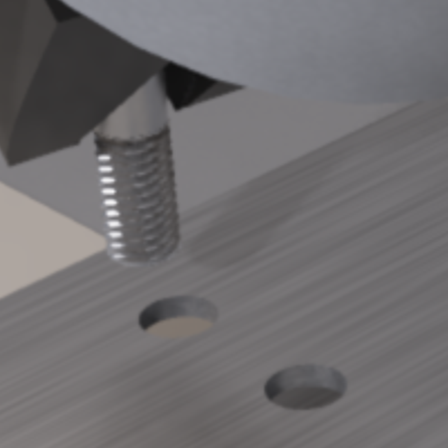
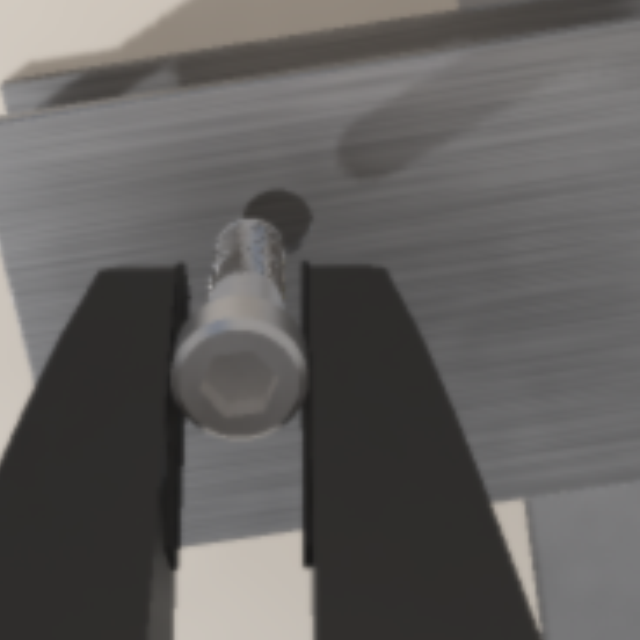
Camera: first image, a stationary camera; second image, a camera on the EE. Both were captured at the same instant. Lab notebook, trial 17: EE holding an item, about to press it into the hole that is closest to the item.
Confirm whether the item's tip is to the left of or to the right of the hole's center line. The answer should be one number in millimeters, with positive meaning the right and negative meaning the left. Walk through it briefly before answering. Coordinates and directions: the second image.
Tip at x=250, y=249, hole at x=277, y=223
Gap along the axis ≈ 9.3 mm
Pushed straight in, it lands at x=252, y=219
Its miss has a component of 24.9 px to the left
Scale that way ≈ 8.36 px/mm
Offset = 24.9 / 8.36 = 3.0 mm
=> -3.0
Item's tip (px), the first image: x=144, y=248
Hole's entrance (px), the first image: x=178, y=316
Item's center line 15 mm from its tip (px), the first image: x=130, y=122
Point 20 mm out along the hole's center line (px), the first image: x=161, y=152
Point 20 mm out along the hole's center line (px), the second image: x=275, y=292
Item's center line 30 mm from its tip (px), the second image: x=239, y=377
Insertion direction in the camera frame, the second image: [-0.02, -0.33, 0.94]
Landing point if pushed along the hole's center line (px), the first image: x=152, y=323
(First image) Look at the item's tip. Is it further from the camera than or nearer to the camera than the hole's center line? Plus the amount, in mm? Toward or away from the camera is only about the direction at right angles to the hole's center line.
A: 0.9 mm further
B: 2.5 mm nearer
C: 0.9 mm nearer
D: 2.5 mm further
C
